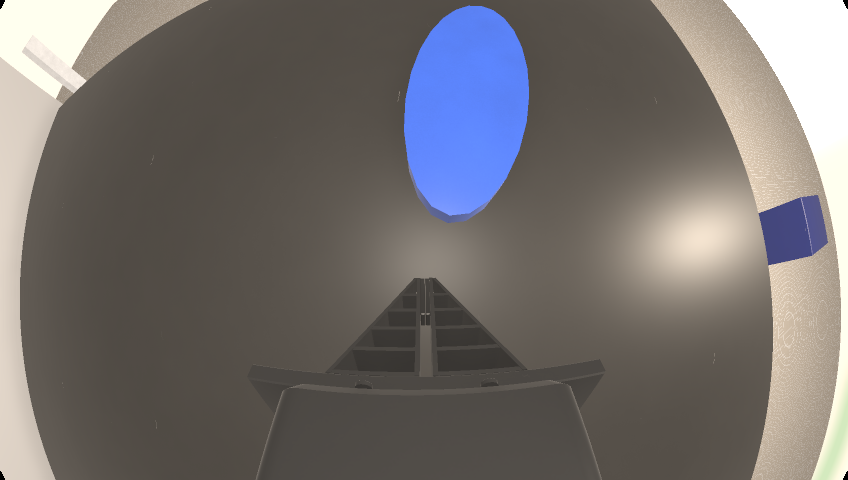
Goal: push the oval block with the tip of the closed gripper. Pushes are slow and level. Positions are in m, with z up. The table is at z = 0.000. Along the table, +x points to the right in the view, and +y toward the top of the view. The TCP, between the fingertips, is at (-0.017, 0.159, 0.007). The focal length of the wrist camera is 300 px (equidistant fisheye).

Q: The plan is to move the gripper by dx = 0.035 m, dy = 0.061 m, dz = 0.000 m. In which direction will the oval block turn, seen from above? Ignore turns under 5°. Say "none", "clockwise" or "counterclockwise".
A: counterclockwise

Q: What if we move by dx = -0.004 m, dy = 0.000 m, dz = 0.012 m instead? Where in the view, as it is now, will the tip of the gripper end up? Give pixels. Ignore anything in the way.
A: (414, 282)
